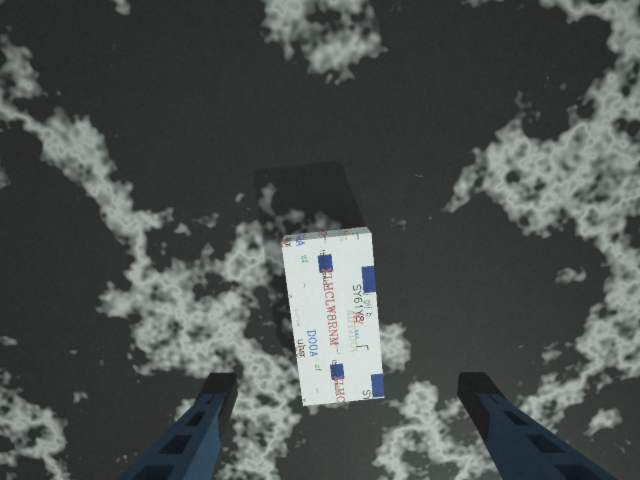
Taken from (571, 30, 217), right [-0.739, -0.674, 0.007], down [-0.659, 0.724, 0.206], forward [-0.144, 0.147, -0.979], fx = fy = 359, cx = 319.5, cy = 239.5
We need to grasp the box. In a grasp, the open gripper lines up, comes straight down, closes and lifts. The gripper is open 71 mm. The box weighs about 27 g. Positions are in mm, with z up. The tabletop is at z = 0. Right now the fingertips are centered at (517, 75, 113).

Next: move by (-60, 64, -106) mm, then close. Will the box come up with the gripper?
No
